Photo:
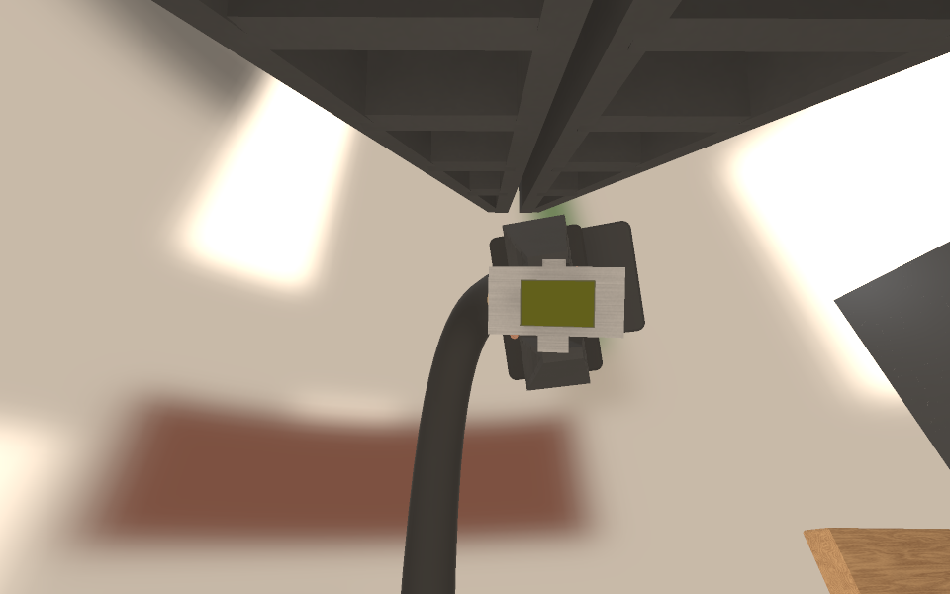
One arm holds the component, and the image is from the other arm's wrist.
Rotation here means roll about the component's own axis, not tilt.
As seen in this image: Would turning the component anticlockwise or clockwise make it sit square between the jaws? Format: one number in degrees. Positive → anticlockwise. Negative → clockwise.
9
